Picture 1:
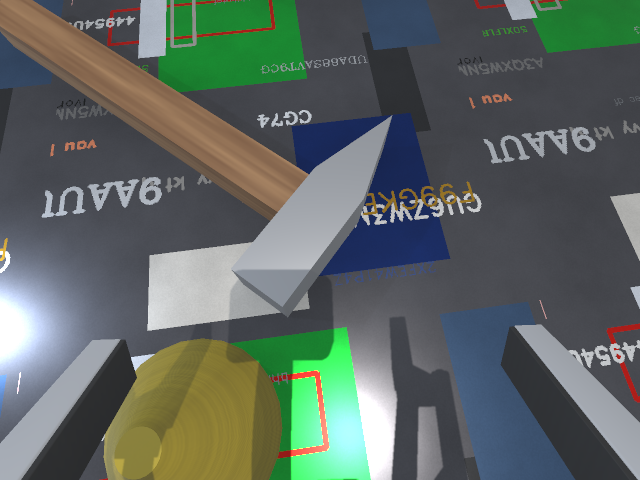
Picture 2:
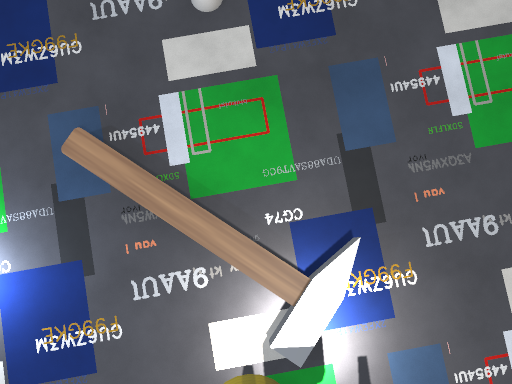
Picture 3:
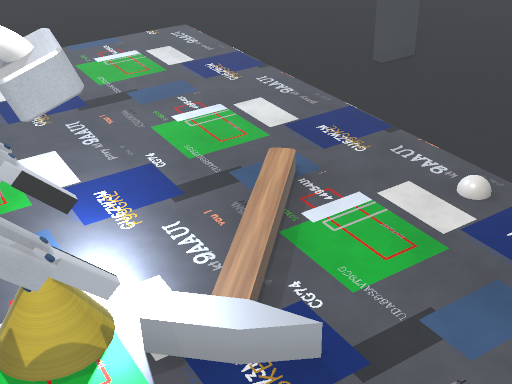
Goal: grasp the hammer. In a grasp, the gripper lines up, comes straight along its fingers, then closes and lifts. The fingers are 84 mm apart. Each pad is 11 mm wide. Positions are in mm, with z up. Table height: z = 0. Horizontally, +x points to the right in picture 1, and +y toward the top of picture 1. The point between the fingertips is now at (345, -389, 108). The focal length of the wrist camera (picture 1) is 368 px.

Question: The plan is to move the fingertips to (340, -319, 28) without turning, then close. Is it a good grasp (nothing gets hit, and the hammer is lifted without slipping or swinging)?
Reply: No.

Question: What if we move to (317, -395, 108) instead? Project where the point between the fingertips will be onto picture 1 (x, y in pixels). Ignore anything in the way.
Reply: (190, 381)

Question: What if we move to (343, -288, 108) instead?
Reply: (313, 26)

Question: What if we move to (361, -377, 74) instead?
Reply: (367, 320)

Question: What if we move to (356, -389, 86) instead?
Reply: (358, 357)

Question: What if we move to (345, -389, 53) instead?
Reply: (319, 362)

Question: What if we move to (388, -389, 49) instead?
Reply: (434, 362)
